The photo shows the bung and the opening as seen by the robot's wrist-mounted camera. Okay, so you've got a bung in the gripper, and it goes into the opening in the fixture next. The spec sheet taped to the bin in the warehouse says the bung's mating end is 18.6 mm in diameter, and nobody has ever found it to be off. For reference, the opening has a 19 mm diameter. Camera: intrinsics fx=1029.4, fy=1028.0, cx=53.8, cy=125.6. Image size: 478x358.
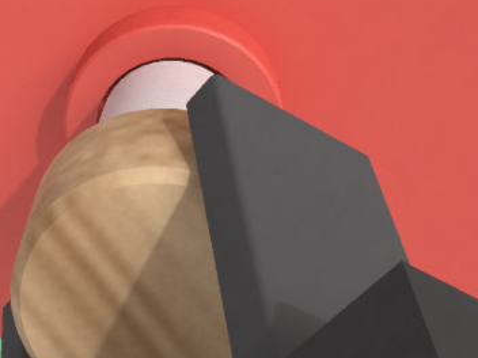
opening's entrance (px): [172, 129]
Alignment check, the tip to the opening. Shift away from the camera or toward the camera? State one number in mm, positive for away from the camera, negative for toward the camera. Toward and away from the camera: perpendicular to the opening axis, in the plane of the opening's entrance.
2
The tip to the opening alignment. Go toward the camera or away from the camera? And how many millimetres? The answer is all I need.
away, 2 mm
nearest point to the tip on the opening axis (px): [171, 138]
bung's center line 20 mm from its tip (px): [166, 201]
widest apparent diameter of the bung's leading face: 140 px
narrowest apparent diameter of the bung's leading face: 127 px
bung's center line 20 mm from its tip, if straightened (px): [166, 208]
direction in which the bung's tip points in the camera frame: [0.13, -0.39, 0.91]
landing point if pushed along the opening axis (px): [171, 117]
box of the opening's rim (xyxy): [96, 57, 249, 195]
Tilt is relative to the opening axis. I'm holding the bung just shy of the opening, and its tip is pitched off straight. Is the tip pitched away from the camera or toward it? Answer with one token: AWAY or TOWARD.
AWAY
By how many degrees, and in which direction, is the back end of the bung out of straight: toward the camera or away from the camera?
2°, toward the camera
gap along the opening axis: 3 mm
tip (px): [171, 126]
